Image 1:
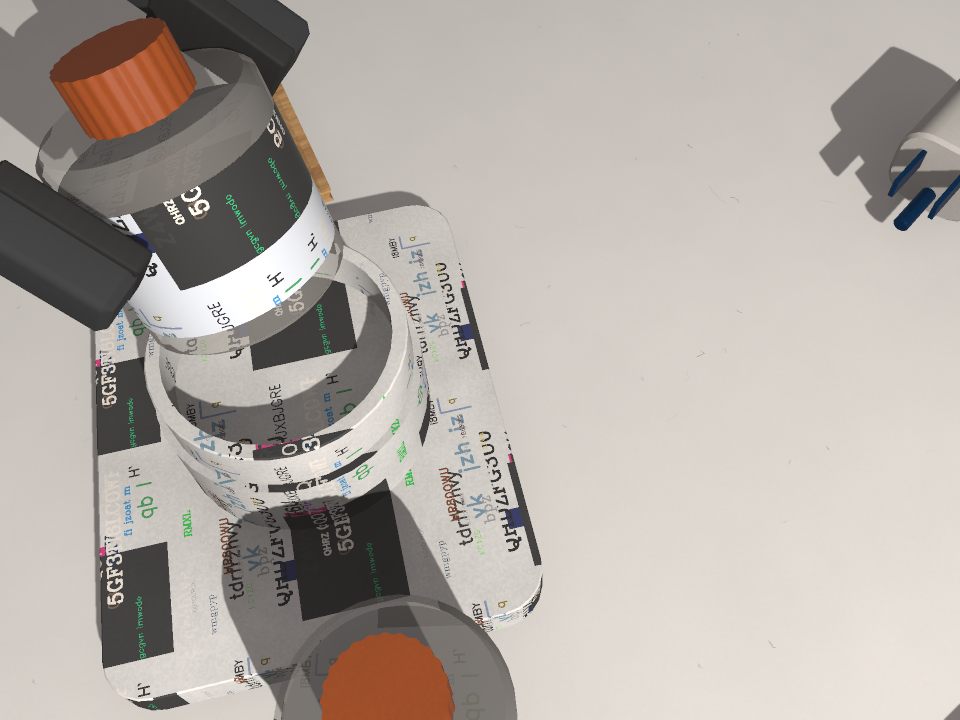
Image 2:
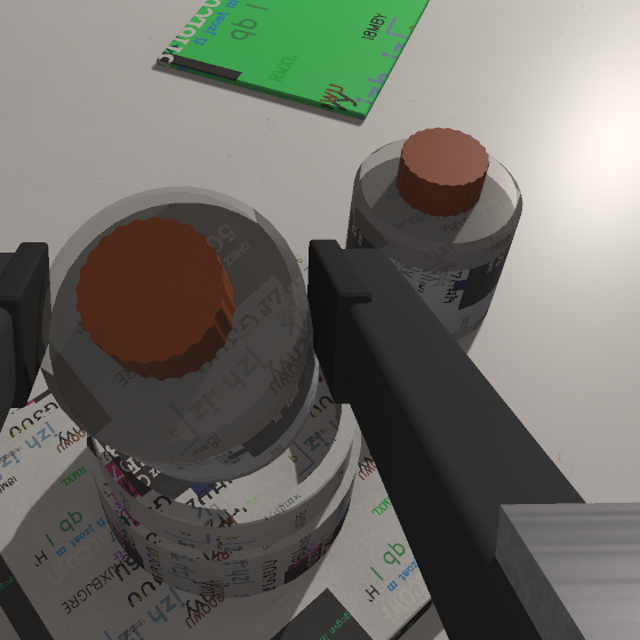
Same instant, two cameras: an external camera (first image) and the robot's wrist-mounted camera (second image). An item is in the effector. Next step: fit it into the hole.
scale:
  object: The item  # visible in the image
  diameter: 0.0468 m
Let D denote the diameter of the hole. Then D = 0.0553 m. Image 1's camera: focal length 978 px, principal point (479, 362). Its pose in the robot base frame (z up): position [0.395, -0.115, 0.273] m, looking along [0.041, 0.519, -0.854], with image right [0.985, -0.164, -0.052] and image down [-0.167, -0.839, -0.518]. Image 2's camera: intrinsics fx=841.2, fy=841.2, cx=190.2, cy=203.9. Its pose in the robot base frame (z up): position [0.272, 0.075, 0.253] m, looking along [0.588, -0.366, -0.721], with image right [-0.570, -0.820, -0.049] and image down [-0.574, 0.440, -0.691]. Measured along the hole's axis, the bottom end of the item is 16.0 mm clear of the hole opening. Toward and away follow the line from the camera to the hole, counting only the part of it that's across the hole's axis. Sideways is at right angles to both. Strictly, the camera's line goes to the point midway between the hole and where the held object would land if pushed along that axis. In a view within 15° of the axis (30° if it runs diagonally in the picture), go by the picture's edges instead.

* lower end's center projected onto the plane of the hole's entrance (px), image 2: (212, 408)
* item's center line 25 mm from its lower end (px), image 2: (189, 342)
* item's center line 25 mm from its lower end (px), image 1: (195, 197)
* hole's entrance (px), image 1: (275, 339)
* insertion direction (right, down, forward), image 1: [0.05, 0.52, 0.85]
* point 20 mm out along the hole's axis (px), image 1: (254, 290)
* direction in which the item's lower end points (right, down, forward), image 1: [0.30, 0.70, 0.64]
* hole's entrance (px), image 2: (221, 393)
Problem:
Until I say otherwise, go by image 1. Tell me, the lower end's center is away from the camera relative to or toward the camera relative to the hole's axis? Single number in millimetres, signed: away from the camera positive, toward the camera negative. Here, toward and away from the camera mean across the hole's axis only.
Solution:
4.4
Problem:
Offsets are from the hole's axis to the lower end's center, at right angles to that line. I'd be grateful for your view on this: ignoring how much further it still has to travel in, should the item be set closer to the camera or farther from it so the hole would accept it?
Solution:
closer
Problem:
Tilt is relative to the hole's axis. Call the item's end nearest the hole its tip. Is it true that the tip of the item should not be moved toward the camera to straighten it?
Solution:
Yes
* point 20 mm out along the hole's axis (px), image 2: (219, 344)
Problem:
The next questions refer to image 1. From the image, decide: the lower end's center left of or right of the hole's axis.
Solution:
left
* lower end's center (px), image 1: (249, 287)
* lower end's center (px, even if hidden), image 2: (210, 370)
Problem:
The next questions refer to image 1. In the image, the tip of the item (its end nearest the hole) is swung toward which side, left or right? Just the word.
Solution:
right
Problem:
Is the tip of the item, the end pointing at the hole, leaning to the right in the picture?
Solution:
Yes
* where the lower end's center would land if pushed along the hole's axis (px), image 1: (266, 327)
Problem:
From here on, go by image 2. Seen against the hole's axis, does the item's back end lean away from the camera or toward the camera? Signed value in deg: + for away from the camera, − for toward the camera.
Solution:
-20
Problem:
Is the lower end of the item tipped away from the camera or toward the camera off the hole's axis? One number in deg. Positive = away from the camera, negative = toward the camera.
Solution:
20
